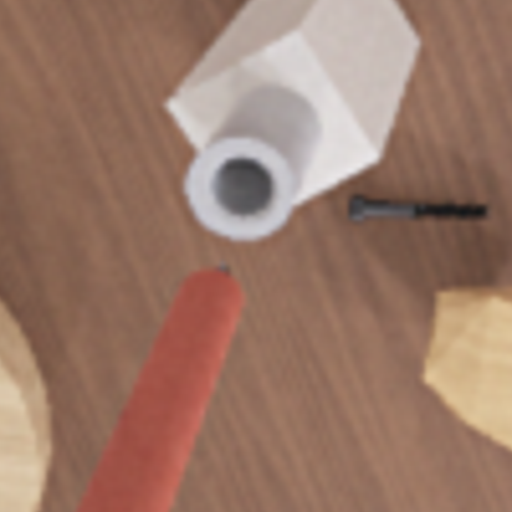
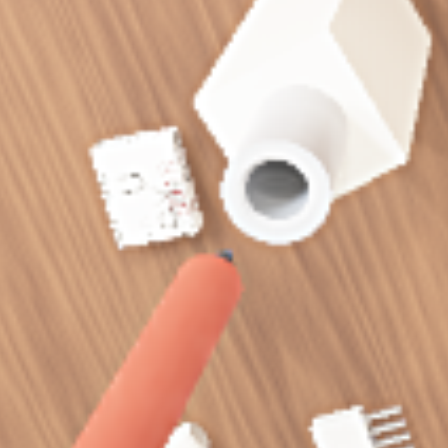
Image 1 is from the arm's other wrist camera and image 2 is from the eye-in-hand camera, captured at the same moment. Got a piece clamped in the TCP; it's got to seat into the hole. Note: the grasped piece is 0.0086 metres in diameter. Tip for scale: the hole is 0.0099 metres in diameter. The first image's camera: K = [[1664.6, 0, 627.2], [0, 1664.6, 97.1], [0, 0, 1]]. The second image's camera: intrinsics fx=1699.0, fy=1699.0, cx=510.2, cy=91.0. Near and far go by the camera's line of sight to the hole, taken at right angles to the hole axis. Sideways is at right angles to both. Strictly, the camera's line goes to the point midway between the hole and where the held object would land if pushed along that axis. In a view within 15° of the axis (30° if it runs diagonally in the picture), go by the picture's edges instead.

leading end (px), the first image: (223, 267)
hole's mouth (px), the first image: (241, 188)
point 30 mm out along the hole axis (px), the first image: (199, 262)
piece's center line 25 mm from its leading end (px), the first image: (192, 342)
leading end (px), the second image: (227, 252)
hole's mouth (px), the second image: (276, 192)
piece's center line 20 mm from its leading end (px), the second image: (193, 314)
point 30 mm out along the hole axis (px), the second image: (245, 269)
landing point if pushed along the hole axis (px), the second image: (258, 181)
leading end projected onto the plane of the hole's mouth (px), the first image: (259, 198)
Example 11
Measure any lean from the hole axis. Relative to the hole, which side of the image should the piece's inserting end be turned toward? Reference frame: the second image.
Left
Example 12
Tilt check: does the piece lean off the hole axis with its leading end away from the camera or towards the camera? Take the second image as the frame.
towards
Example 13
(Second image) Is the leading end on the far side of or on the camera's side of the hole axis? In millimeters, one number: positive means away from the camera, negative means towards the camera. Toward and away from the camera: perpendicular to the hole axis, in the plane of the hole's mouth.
-0.5
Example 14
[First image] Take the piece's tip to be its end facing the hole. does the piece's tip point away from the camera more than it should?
yes
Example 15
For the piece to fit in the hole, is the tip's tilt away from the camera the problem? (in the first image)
Yes
